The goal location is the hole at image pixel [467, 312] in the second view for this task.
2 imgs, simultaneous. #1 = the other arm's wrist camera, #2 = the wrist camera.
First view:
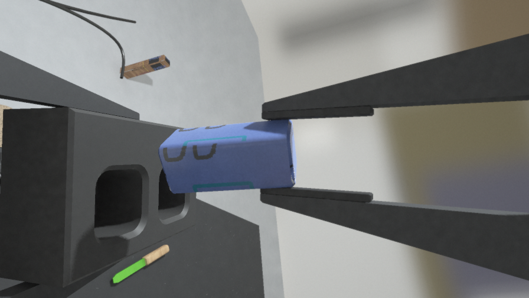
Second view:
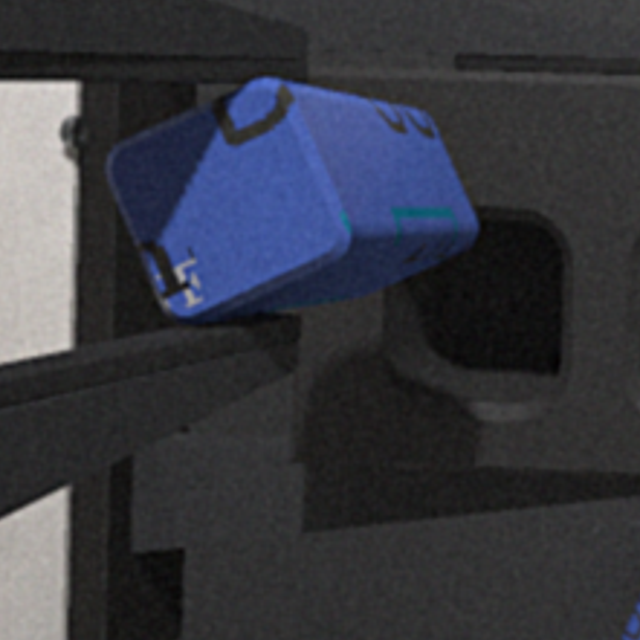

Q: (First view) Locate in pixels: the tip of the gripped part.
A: (173, 160)

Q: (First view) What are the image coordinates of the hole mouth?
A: (125, 202)

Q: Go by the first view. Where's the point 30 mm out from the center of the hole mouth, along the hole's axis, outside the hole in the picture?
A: (196, 207)

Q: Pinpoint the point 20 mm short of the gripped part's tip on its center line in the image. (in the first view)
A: (227, 156)

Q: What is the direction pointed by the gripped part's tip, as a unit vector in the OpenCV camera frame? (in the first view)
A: [-0.98, 0.08, 0.17]

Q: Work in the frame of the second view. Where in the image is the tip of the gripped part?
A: (386, 203)

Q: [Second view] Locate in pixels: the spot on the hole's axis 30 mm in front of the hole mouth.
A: (371, 353)

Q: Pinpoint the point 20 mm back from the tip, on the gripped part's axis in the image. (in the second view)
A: (321, 202)

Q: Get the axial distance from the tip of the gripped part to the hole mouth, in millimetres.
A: 21.9

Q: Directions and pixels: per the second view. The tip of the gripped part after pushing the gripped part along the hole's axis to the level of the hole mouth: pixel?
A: (454, 189)

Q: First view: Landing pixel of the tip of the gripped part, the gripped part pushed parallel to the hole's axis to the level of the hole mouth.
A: (122, 159)

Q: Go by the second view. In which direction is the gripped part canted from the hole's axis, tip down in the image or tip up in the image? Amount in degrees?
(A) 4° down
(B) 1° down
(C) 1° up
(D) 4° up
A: A

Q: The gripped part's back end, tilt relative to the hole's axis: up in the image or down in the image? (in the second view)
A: up

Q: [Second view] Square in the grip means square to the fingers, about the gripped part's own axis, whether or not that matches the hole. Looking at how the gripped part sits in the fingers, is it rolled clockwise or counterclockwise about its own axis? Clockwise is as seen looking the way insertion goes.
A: counterclockwise

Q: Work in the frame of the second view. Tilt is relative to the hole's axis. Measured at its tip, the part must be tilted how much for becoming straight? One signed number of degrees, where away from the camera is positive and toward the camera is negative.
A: -6°

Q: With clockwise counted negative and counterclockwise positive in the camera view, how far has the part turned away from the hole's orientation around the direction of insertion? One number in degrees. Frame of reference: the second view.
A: +27°

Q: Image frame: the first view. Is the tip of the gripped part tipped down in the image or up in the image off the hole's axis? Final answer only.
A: down
